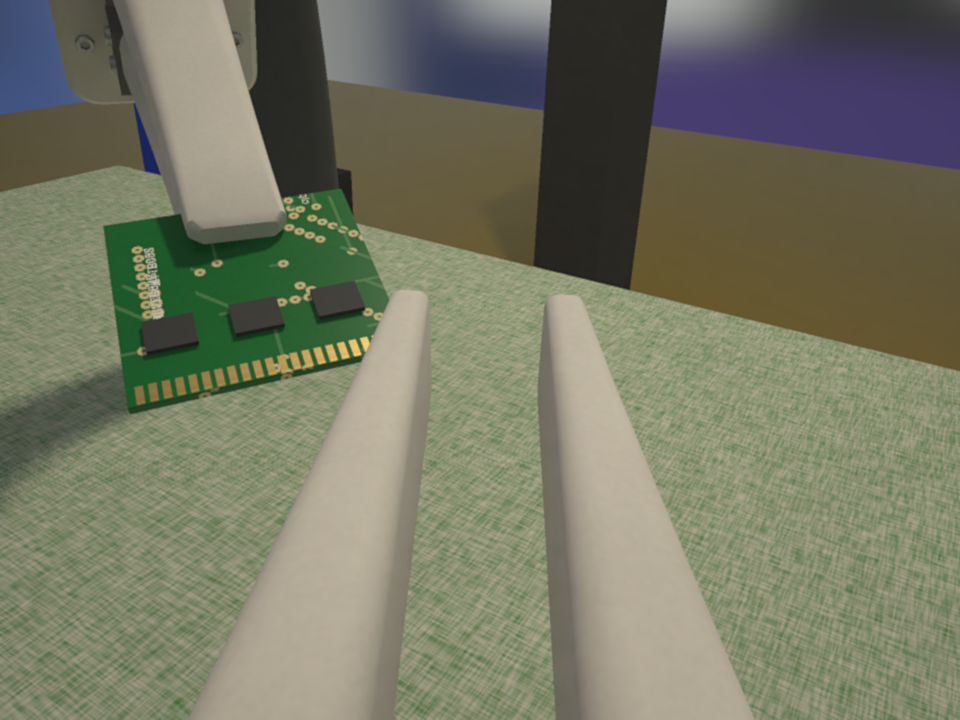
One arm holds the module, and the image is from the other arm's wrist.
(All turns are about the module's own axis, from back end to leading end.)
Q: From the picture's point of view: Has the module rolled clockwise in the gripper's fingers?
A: No
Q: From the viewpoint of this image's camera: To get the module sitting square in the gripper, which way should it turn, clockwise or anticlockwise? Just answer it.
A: Clockwise
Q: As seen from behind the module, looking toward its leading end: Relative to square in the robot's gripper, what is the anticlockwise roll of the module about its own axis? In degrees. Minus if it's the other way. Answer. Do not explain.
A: -5
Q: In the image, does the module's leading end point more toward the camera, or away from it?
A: Toward
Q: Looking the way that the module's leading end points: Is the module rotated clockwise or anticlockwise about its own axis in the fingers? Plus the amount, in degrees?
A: Clockwise, 5°
